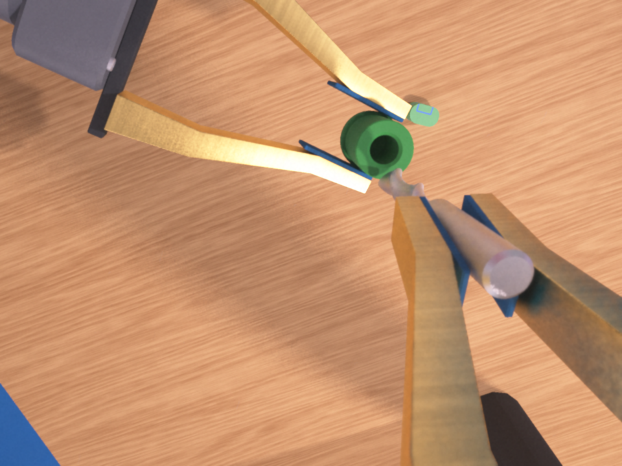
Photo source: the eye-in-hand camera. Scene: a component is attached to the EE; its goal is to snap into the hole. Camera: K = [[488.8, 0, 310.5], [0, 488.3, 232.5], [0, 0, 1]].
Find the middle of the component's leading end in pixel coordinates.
[390, 178]
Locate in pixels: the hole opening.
[385, 150]
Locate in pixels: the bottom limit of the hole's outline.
[384, 165]
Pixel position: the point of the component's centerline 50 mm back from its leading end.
[431, 211]
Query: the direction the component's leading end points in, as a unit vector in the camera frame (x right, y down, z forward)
[-0.09, -0.30, 0.95]
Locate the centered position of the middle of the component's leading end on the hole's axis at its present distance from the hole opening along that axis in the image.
[388, 152]
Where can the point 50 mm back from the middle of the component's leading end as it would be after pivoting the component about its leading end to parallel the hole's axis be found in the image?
[431, 211]
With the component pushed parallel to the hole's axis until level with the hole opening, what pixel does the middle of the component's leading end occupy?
[386, 175]
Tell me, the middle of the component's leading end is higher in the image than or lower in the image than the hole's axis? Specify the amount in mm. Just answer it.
lower, 10.0 mm
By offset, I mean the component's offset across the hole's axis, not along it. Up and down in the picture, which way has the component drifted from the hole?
Down
